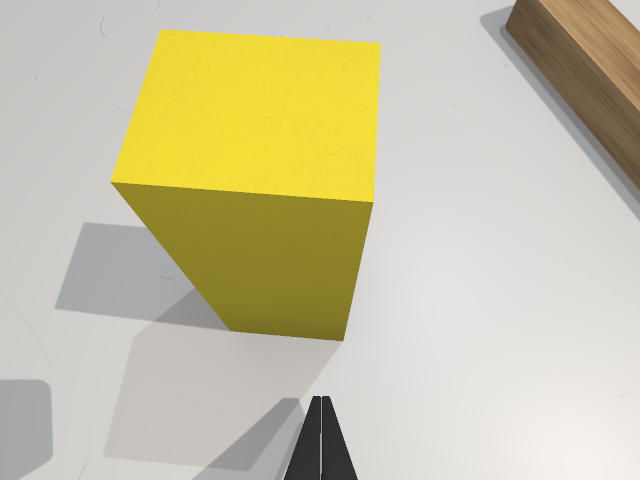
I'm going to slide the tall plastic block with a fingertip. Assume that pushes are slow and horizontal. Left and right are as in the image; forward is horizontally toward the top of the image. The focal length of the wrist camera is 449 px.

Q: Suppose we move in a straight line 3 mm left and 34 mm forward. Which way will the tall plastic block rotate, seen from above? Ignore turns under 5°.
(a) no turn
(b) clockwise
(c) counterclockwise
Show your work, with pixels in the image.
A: The push goes from (321, 407) to (310, 299).
In the image, it goes mostly up.
The center of mass is at (280, 234). Projected to the push's height, it's at (289, 279).
The push's line passes right of the center of mass.
Pushing up, right of the center of mass, turns it counterclockwise.
Answer: c

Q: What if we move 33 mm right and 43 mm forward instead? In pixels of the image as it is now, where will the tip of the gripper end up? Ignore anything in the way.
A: (416, 272)

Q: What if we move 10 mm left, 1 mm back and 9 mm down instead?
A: (290, 412)
